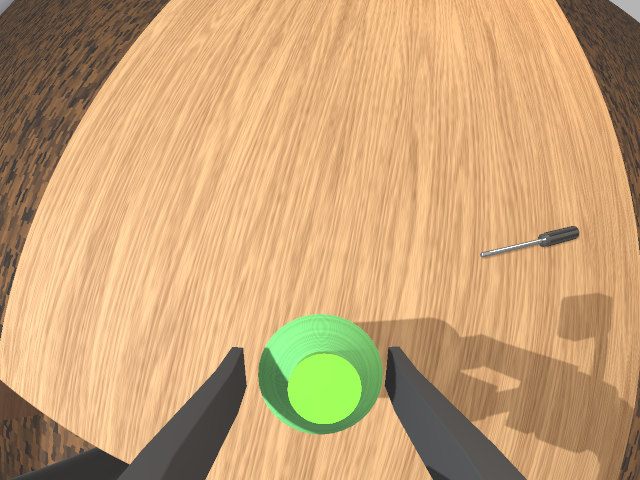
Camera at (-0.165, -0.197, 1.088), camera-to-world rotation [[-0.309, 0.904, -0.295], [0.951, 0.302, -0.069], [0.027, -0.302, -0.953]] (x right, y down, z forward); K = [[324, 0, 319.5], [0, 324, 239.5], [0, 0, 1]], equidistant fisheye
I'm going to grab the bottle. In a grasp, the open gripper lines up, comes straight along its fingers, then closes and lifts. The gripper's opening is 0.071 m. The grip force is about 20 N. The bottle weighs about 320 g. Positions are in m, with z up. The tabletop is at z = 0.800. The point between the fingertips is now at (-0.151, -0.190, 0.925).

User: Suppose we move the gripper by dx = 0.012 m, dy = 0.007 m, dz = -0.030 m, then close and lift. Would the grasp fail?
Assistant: No

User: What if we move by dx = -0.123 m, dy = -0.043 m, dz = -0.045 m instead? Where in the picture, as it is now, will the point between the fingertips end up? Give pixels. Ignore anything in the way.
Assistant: (311, 175)

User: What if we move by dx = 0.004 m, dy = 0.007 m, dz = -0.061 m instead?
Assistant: (322, 369)
